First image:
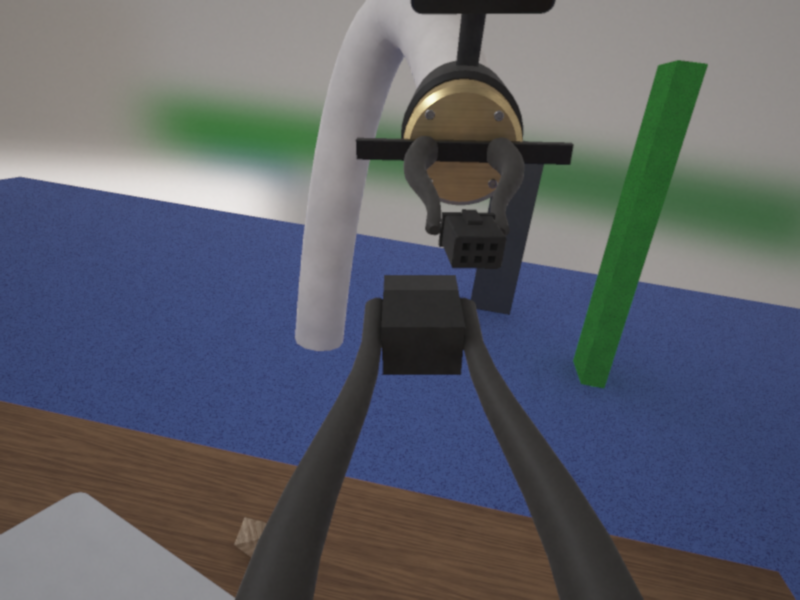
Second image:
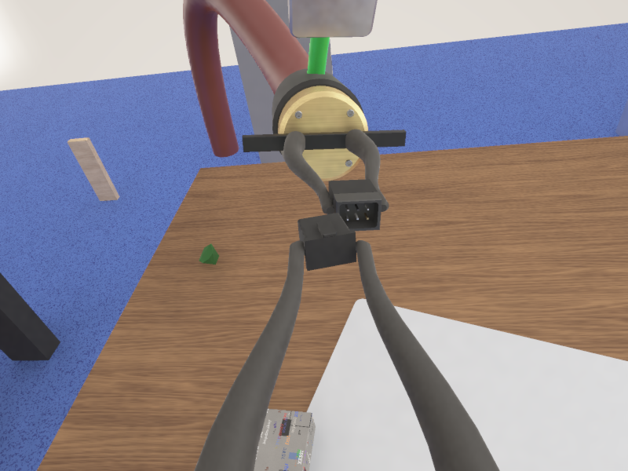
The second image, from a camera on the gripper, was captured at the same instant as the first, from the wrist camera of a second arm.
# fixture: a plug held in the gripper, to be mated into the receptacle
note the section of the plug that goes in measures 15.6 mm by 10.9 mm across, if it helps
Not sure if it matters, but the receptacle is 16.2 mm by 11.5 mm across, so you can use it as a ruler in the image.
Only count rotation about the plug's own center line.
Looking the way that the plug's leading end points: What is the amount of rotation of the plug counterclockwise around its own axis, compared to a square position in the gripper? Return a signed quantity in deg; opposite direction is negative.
+4
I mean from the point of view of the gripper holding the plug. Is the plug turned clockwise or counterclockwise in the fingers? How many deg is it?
Counterclockwise, 4°
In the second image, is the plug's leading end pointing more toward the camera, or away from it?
Away
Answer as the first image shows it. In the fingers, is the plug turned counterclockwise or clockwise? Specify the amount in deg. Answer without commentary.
Clockwise, 4°
